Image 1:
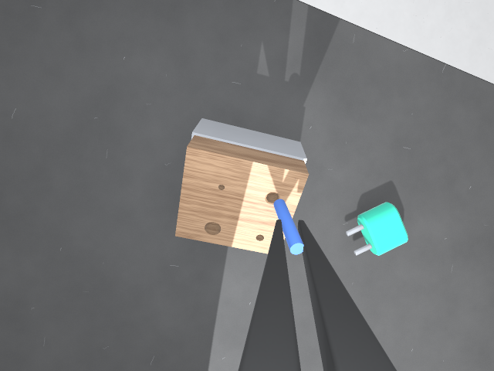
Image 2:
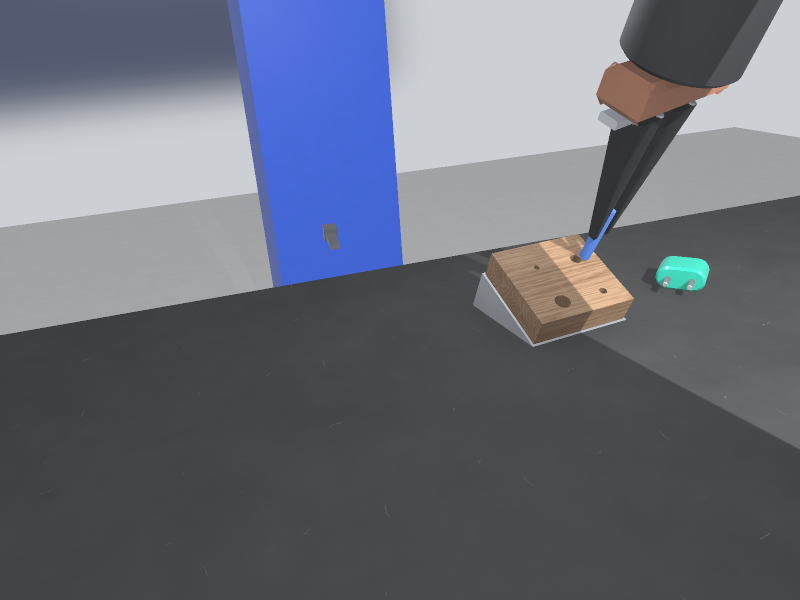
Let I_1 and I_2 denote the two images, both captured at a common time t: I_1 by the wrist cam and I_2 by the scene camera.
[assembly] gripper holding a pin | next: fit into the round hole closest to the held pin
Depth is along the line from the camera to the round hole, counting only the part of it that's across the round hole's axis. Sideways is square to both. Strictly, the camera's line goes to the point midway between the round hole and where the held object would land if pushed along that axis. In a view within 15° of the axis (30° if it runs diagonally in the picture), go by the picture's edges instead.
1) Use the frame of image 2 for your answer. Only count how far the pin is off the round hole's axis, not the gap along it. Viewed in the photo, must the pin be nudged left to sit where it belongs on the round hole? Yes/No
Yes
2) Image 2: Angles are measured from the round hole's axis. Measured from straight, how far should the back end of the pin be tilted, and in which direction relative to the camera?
8°, toward the camera
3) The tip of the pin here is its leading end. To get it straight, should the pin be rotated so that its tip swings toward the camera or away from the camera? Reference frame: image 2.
Away from the camera
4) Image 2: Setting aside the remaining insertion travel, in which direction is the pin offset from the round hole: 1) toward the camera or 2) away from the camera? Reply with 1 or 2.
2
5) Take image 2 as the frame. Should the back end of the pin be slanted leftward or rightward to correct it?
It should be slanted leftward.
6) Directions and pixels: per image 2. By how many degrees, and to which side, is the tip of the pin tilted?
4° to the left
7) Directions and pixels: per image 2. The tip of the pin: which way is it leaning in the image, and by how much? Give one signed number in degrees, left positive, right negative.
4°
